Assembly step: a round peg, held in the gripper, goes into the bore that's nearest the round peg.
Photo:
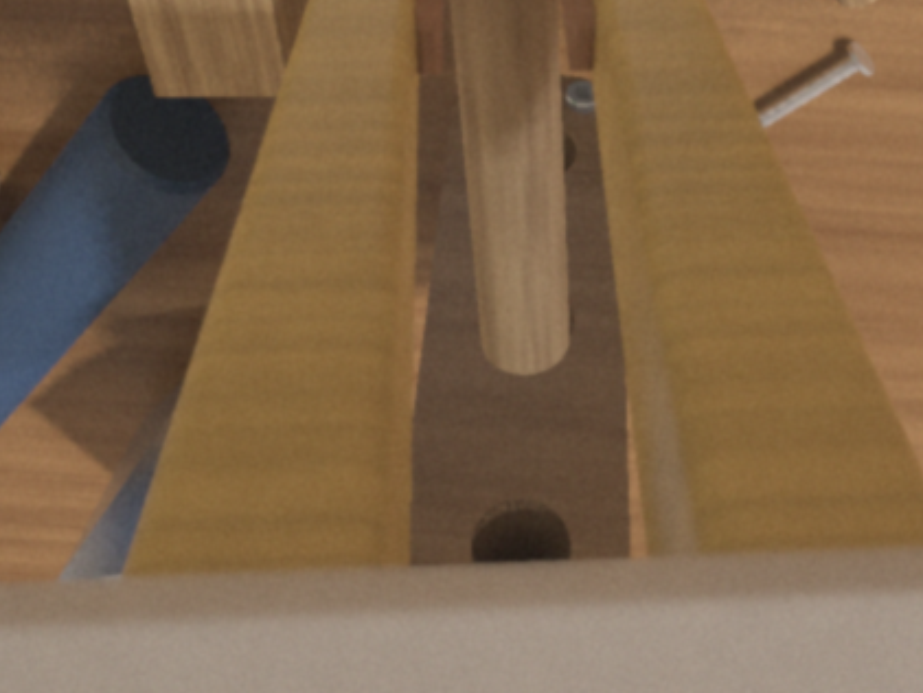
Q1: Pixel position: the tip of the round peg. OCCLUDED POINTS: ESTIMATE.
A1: (525, 343)
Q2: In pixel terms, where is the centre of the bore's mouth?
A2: (521, 546)
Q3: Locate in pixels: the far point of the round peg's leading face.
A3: (526, 316)
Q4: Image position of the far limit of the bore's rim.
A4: (522, 498)
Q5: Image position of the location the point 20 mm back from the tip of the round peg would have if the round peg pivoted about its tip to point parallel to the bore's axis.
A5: (528, 198)
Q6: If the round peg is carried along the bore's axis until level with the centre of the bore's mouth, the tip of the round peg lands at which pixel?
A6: (521, 526)
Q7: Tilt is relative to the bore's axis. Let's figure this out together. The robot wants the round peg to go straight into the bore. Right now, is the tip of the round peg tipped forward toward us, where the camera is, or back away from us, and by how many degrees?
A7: Forward toward us, 3 degrees.
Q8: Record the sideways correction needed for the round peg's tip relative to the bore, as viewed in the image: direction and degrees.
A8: Left, 3°
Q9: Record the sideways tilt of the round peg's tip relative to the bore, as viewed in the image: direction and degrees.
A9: Right, 3°
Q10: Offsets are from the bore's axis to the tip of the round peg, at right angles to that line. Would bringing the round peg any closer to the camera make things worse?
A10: No
